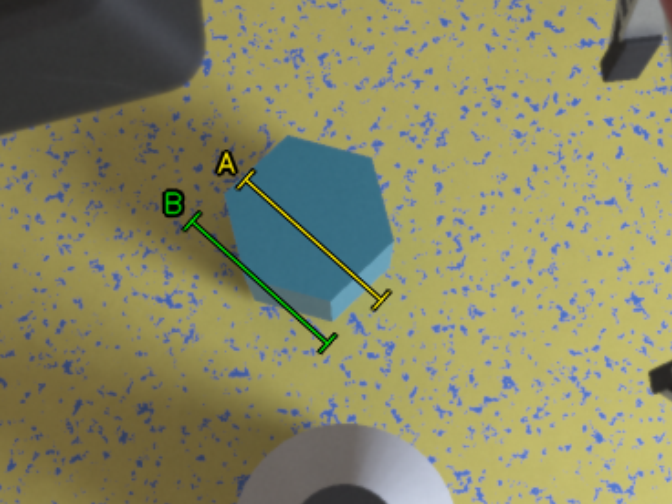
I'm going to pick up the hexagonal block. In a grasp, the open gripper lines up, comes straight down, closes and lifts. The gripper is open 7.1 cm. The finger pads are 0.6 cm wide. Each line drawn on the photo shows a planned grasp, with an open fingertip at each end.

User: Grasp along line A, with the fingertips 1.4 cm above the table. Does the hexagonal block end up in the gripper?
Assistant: Yes
